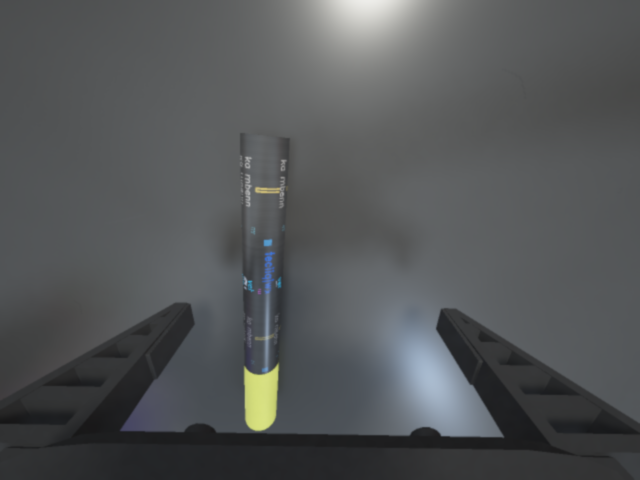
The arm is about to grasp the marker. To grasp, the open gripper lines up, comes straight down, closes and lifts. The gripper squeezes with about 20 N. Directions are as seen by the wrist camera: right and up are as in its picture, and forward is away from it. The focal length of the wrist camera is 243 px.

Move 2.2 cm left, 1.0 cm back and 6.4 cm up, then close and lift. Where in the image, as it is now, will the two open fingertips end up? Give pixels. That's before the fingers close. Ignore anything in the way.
(110, 127) and (385, 134)

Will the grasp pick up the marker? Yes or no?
Yes

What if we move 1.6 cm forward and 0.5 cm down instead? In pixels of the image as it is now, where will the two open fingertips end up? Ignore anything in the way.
(212, 314) and (419, 318)
